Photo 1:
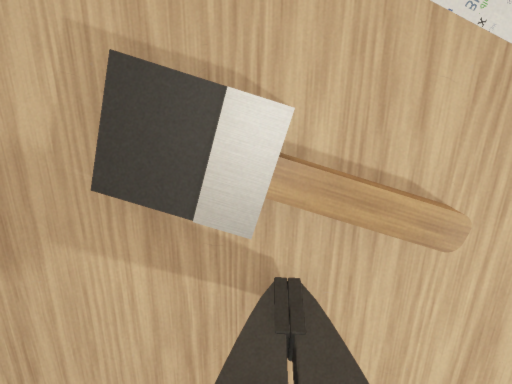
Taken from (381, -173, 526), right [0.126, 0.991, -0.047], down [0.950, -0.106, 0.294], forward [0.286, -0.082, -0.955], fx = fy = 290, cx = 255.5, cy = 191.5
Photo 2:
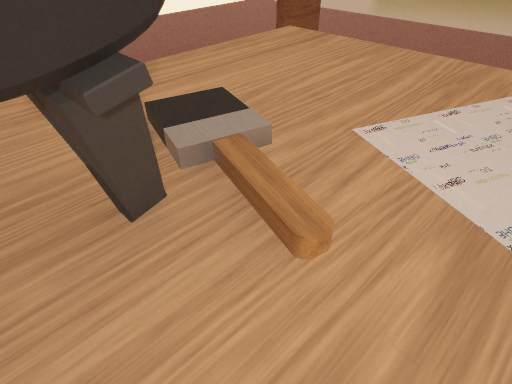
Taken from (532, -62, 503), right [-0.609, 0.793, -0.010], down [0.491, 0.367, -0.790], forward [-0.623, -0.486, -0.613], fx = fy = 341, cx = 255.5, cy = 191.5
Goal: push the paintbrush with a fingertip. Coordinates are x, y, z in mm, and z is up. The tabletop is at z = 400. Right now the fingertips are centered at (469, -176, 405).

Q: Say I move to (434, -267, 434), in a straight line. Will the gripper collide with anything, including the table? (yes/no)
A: no
